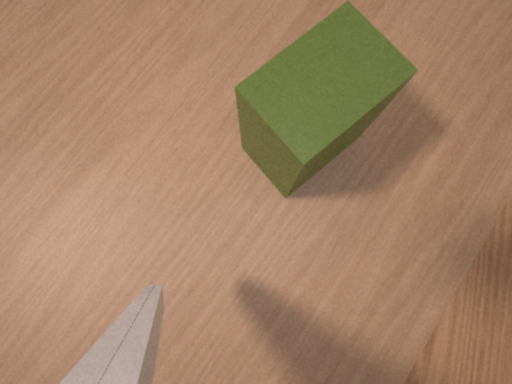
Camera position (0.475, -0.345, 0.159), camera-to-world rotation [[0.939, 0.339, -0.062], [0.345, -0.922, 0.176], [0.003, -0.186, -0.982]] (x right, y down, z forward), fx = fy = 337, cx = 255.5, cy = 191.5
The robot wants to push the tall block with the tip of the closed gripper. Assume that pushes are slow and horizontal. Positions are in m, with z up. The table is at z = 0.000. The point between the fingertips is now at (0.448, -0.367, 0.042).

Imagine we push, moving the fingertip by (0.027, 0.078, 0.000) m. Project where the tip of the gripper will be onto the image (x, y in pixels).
(308, 114)

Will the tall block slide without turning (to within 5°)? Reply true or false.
true
